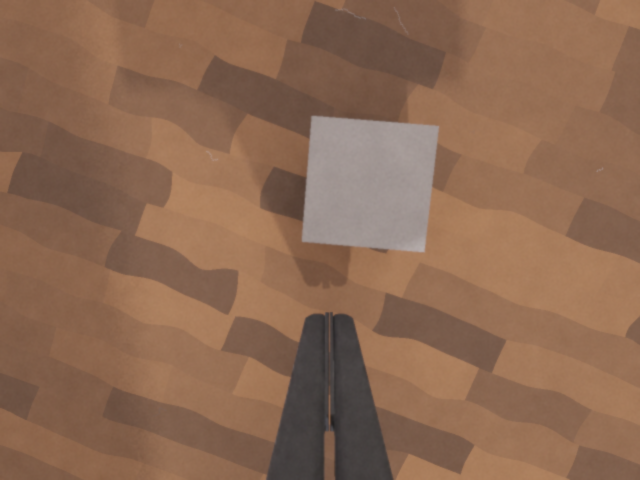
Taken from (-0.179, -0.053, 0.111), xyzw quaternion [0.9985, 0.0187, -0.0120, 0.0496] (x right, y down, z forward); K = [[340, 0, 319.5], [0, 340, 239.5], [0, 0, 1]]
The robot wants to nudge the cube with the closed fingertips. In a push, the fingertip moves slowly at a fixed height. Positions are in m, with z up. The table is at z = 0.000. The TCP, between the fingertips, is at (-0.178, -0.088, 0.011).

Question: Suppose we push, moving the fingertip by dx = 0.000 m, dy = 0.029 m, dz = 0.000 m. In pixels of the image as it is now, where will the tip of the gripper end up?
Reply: (333, 224)

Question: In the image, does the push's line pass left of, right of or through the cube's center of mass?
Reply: Left of it

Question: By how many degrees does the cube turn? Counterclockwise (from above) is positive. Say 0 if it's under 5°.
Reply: -8

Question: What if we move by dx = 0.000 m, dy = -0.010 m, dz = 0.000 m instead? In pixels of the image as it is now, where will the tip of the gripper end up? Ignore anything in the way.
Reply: (327, 354)
